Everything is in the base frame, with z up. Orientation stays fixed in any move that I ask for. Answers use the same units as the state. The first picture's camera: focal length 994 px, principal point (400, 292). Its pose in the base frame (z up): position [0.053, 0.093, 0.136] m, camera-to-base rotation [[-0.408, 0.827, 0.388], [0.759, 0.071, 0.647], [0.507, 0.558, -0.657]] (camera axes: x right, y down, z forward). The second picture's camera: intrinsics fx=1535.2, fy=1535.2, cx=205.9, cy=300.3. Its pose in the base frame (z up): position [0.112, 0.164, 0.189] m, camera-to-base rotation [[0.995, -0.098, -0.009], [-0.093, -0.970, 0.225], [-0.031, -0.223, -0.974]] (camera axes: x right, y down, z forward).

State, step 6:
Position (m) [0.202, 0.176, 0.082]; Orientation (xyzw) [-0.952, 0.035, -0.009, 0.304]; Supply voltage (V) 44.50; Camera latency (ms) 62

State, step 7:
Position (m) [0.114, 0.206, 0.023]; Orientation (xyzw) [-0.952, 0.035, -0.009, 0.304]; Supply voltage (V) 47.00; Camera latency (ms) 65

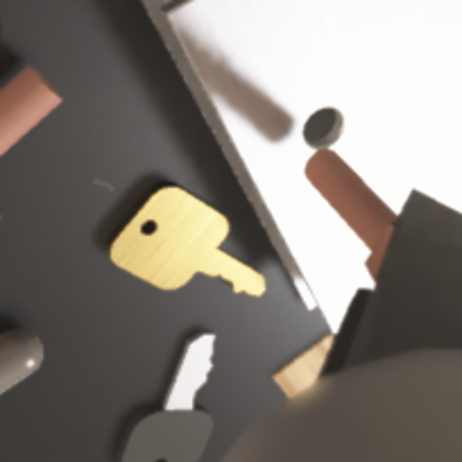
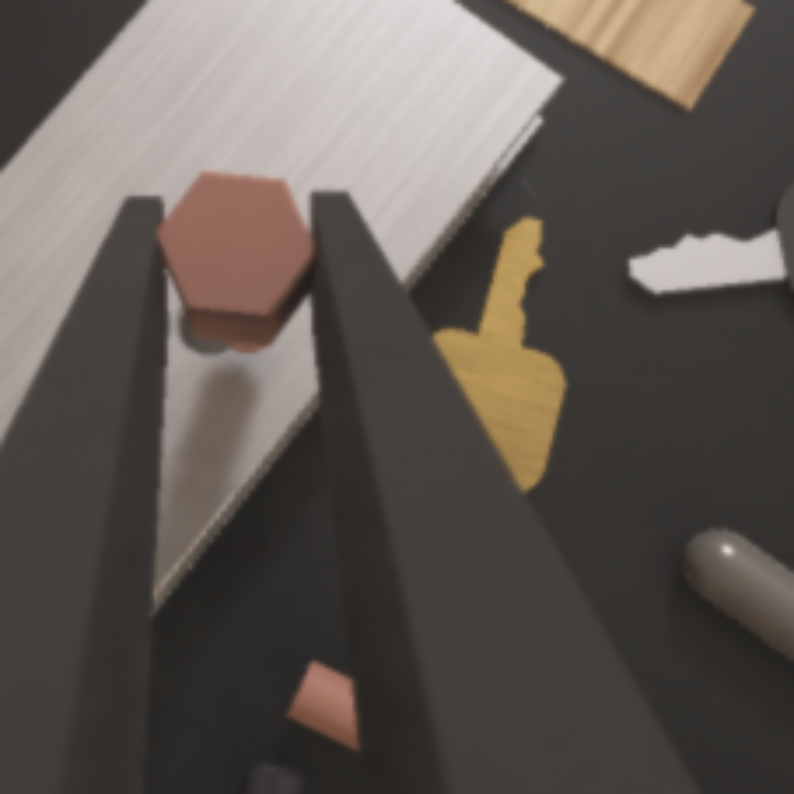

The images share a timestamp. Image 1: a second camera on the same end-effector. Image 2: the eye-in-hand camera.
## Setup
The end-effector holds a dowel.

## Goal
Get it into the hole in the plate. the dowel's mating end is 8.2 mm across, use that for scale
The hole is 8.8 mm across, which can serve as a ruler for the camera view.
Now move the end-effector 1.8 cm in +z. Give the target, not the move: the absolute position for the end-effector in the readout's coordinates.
[0.114, 0.206, 0.041]

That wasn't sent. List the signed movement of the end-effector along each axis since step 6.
[-0.088, 0.030, -0.059]

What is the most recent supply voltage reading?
47.00 V

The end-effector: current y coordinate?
0.206
